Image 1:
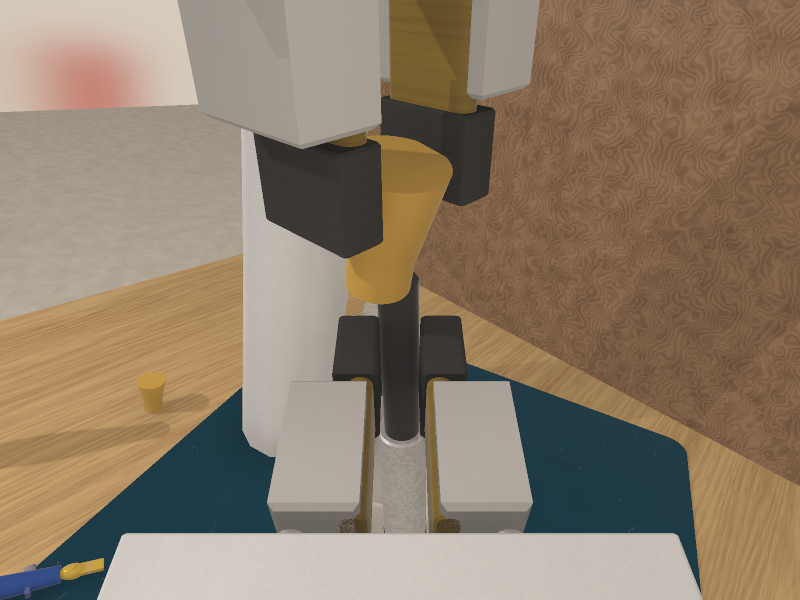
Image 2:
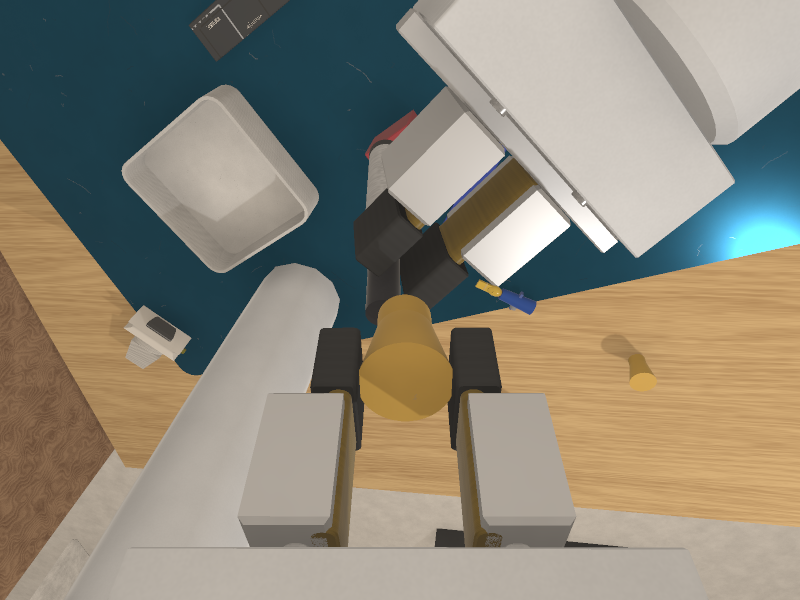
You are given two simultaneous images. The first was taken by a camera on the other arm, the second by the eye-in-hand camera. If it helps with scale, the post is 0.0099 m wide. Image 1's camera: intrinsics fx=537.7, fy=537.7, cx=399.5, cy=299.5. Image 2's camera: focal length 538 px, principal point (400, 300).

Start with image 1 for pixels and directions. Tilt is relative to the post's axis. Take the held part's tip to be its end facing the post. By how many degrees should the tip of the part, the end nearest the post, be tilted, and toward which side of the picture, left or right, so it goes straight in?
8.4° to the right
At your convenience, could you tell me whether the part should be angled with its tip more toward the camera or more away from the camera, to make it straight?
Toward
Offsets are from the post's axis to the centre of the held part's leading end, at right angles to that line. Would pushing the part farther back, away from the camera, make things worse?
No
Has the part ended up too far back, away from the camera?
No
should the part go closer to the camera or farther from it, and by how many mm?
farther from the camera, 3.9 mm
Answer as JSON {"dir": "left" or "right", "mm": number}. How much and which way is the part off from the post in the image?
{"dir": "left", "mm": 4.5}
